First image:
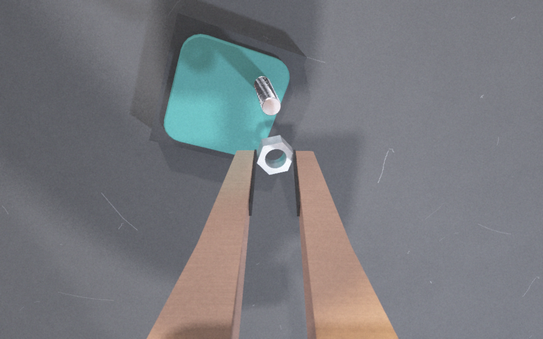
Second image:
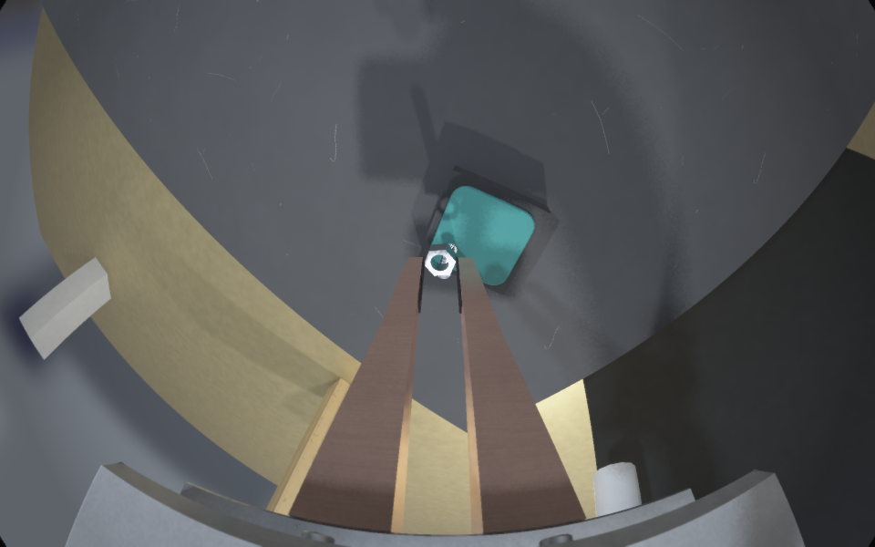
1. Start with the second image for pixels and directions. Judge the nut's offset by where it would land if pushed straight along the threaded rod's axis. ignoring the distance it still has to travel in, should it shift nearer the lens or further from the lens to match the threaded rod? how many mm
further from the lens, 14.5 mm
